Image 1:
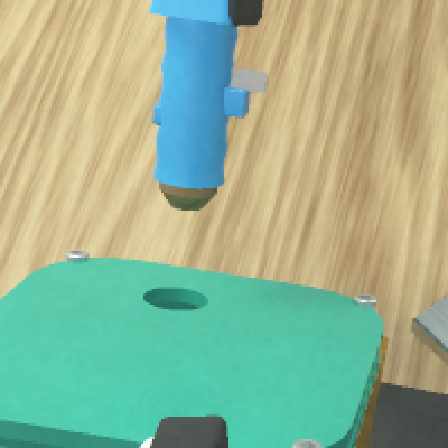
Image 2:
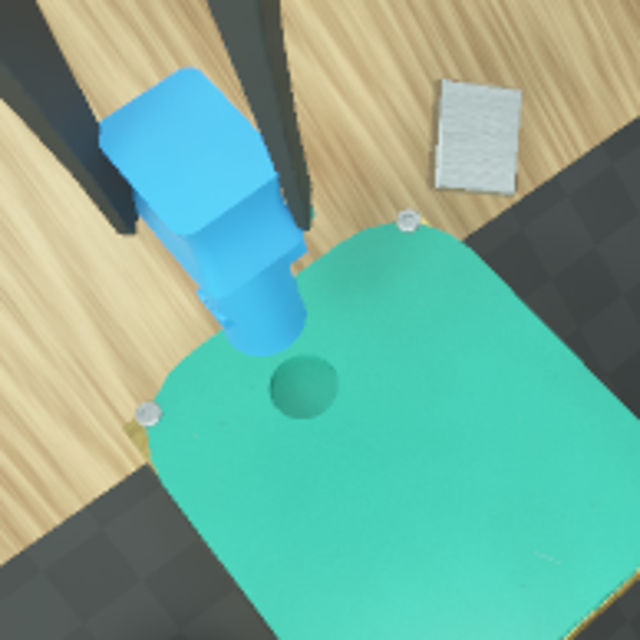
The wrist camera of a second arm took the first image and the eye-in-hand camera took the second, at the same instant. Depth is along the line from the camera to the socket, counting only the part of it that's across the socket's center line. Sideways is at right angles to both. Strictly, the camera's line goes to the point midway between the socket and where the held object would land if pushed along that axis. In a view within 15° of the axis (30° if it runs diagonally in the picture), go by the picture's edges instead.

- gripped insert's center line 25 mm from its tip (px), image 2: [239, 263]
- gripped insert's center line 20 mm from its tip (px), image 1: [194, 108]
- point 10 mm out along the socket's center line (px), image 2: [295, 366]
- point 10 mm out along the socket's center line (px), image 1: [179, 251]
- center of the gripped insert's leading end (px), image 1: [186, 206]

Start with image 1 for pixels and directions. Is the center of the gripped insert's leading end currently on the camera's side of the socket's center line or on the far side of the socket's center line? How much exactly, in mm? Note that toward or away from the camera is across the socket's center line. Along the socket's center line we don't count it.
4 mm to the far side

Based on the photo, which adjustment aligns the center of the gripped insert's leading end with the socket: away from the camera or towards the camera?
towards

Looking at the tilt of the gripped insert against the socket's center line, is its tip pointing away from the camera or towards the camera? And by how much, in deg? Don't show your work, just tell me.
1° towards
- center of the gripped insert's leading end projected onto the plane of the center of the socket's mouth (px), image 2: [288, 370]
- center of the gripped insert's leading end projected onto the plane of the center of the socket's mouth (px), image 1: [179, 291]
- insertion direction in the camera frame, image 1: [-0.12, 0.94, 0.31]
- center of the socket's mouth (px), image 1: [175, 298]
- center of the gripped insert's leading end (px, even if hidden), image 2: [270, 331]
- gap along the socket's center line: 18 mm
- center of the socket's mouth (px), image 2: [304, 386]

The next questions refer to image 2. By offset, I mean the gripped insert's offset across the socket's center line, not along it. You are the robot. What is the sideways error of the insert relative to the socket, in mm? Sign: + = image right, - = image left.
-1 mm

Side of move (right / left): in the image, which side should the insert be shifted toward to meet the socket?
Right
